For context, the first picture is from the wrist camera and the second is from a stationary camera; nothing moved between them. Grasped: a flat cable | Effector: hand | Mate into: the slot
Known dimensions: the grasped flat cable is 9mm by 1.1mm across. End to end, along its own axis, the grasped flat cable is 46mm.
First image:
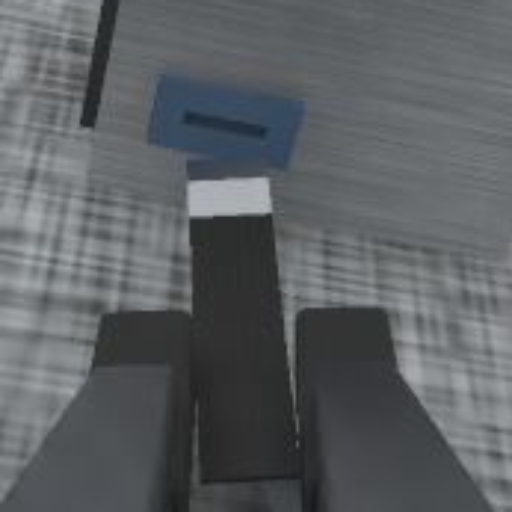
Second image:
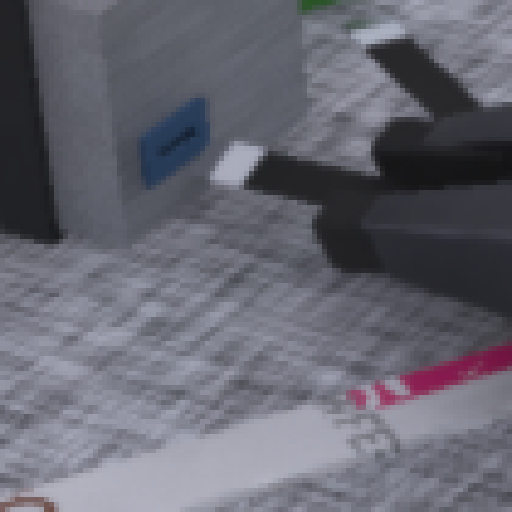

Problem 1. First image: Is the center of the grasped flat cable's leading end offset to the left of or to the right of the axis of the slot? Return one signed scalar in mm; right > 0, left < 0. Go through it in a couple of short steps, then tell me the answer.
Tip at (226, 161), slot at (224, 126)
Gap along the axis ≈ 3.8 mm
Pushed straight in, it lands at (227, 142)
Its miss has a component of 3.9 px right
Scale that way ≈ 8.57 px/mm
Offset = 3.9 / 8.57 = 0.5 mm
Final answer: 0.5
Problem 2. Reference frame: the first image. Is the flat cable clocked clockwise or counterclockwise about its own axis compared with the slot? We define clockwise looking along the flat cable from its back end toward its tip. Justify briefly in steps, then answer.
Across its tip, its midline runs from (186, 163) to (265, 159)
Matched to the slot, that would run from (187, 156) to (264, 166)
So it's rolled about 14° counterclockwise
Final answer: Counterclockwise
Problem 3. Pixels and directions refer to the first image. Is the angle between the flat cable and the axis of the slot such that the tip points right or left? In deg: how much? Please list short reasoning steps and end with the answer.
Tip at (226, 161)
30 mm back along its center line: (240, 351)
If it were straight, that would be at (213, 345)
The difference has a component of 27.9 px right
At about 10.23 px/mm, that's 27.9 / 10.23 = 2.7 mm
Its back end leans asin(2.7 / 30) = 5° that way, so its tip points left
Final answer: 5 deg left
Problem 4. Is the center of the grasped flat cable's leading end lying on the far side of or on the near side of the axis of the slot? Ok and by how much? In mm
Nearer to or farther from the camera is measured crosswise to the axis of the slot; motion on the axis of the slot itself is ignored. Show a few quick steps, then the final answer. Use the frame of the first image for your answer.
The first image: tip at (226, 161), slot at (224, 126)
The second image: tip at (201, 157), slot at (178, 143)
Let g be the gap along the axis, d the offset away from the first image's camera, and s the offset to the right in the first image
s ≈ 0.5 mm
In the first image it looks 4.0 mm out along the axis: 0.58 g + 0.82 d = 4.0
In the second image it looks 4.1 mm out along the axis: 0.83 g + 0.37 d + 0.41 s = 4.1
Solving: g = 3.7 mm, d = 2.3 mm
Final answer: 2.3 mm to the far side
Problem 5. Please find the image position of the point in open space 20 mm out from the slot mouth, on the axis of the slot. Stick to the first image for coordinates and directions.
(216, 237)
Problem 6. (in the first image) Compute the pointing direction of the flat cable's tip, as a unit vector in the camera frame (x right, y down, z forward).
[-0.08, -0.61, 0.79]
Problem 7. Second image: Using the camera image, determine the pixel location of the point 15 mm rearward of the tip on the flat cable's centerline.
(280, 175)
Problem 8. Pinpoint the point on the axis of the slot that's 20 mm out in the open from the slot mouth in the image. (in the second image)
(278, 170)
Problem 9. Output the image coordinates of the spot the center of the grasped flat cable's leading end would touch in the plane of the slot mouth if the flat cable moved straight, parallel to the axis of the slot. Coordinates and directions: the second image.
(182, 152)
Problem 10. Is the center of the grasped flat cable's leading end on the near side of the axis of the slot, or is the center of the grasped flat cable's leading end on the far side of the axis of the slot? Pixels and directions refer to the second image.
Far side
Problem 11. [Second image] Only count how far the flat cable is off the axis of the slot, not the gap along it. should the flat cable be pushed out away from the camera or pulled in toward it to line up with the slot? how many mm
pulled in toward the camera, 1.8 mm
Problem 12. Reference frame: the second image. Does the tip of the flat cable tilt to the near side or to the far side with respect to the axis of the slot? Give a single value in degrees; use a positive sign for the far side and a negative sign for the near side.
-5
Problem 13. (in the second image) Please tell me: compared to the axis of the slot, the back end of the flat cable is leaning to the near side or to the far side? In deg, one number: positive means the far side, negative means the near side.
5
